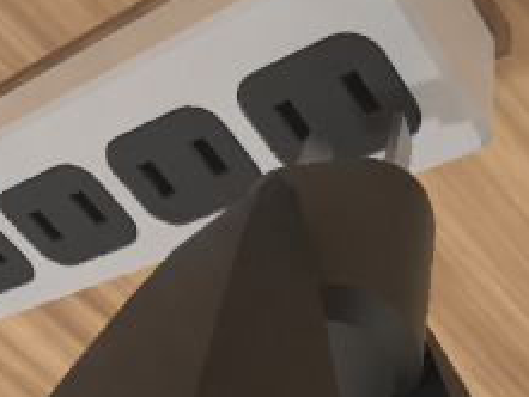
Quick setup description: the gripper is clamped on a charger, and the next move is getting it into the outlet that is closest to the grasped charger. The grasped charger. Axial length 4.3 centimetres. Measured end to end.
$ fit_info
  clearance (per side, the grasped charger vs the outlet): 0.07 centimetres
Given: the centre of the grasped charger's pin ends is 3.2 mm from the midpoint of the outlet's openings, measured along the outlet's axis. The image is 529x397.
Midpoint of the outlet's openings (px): [326, 108]
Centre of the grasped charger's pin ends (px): [363, 133]
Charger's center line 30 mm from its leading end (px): [323, 275]
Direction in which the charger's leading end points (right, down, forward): [0.20, -0.45, 0.87]
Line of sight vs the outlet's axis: 37°
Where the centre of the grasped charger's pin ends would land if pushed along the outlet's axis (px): [366, 121]
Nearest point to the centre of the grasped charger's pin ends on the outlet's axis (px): [322, 120]
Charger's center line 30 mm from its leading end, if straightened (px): [319, 284]
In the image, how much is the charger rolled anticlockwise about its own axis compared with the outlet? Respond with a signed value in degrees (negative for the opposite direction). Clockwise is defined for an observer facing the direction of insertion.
-17
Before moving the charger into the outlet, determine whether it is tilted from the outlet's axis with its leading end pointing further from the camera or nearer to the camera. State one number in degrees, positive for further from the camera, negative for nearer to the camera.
3
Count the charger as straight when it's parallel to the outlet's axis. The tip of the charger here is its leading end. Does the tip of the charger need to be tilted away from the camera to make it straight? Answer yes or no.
no
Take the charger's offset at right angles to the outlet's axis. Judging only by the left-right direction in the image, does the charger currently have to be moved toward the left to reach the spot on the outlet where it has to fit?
Yes
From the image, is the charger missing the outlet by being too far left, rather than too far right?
No
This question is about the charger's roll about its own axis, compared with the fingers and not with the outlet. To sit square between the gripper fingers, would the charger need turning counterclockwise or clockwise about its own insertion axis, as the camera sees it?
Counterclockwise
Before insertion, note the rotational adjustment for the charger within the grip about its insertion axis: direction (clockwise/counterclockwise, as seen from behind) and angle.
Counterclockwise, 24°
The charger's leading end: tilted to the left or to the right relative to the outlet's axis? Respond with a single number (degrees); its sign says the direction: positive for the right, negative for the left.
0
